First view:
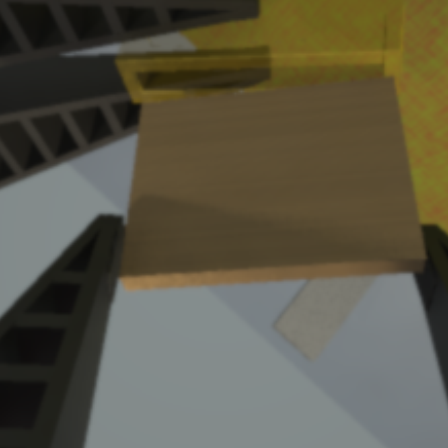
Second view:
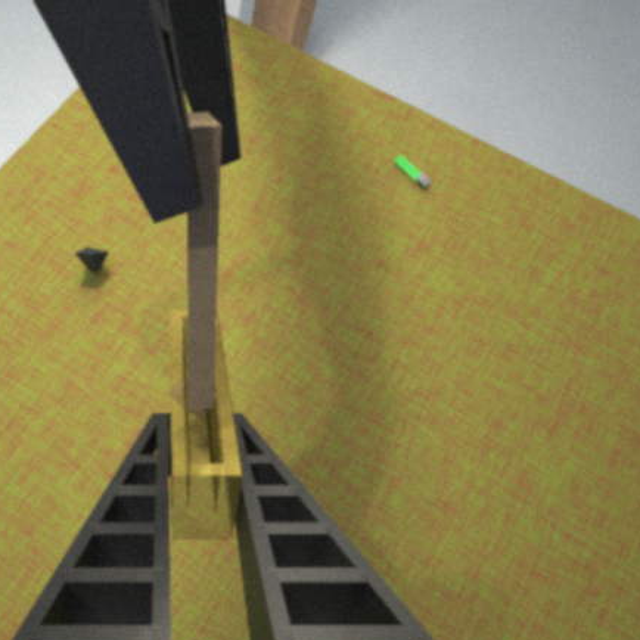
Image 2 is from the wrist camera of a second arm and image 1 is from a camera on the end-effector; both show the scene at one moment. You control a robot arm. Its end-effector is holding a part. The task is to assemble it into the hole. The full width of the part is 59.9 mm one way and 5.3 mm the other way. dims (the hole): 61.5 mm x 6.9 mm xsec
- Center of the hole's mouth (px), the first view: [254, 79]
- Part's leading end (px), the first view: [265, 97]
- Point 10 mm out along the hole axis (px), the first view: [248, 110]
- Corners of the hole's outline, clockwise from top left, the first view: [134, 73], [382, 65], [382, 87], [142, 92]
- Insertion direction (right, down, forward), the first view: [0.17, -0.85, 0.50]
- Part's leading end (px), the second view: [199, 348]
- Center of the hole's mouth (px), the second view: [199, 376]
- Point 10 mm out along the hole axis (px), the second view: [201, 344]
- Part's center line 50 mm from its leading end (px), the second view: [200, 118]
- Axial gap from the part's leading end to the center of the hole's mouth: 6.3 mm
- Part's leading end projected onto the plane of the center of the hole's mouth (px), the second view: [197, 368]
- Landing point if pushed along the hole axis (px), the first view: [269, 78]

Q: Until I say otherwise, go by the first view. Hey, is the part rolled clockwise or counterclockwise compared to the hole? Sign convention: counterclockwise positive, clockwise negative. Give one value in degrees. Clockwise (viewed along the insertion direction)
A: -2

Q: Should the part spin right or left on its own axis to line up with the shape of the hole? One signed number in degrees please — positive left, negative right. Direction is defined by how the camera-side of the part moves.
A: 2

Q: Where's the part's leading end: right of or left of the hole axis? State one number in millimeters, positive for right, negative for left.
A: 3.5

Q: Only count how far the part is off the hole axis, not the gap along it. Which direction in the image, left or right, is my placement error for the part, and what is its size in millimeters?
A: Right, 3.5 mm

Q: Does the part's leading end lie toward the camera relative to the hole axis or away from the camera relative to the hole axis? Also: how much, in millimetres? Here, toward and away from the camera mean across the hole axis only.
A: Toward, 1.4 mm

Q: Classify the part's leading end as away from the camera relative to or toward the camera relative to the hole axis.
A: Toward

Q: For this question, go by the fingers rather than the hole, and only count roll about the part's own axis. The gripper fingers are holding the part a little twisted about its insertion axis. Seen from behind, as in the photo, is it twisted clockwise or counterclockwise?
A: Counterclockwise

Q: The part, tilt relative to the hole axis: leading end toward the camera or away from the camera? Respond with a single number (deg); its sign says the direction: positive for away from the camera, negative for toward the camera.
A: 5

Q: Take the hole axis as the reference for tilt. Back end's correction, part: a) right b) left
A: b

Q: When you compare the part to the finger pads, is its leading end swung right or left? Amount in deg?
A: 0°

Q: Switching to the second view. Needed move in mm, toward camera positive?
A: 3.7 mm
